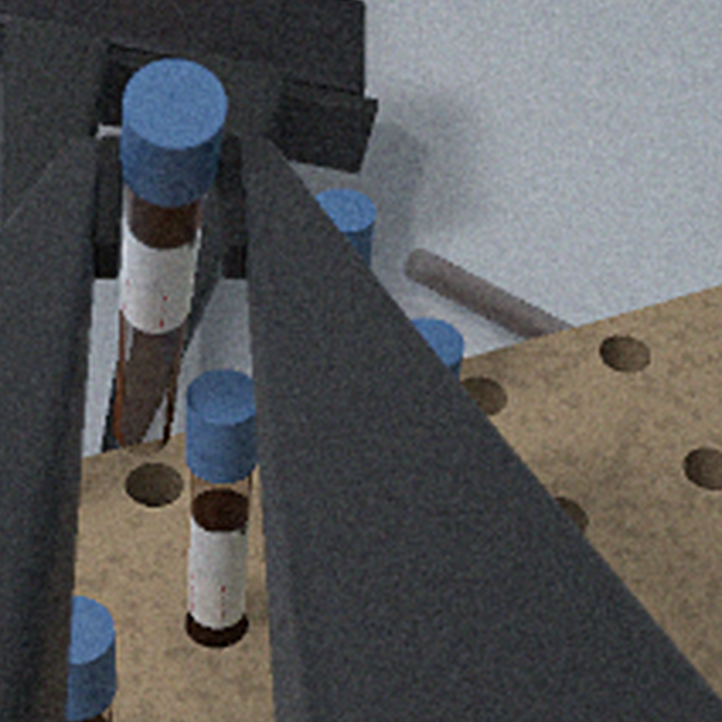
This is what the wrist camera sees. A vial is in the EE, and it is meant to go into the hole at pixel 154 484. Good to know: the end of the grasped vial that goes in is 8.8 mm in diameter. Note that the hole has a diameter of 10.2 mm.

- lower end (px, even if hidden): x=142, y=430
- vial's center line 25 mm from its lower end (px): x=148, y=368
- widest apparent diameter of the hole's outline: 59 px
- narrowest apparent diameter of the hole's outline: 44 px
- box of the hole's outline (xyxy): [124, 462, 183, 507]
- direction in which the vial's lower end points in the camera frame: [-0.05, 0.51, 0.86]
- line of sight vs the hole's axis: 41 degrees
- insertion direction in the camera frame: [0.00, 0.80, 0.60]
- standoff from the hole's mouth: 33.2 mm
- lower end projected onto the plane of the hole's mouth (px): x=144, y=563
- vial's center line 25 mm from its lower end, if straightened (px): x=140, y=311
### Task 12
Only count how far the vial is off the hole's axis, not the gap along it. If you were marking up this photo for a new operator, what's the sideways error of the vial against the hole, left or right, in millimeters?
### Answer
Left, 1.8 mm
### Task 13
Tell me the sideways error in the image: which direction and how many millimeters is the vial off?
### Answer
Left, 1.8 mm
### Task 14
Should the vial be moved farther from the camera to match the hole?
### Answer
Yes
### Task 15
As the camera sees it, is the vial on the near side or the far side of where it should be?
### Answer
the near side
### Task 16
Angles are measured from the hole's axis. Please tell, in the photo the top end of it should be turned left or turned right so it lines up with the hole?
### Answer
left
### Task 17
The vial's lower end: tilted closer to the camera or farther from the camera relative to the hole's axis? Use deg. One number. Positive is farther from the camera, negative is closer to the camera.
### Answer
22
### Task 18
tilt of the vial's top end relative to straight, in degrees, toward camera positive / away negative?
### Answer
+22°
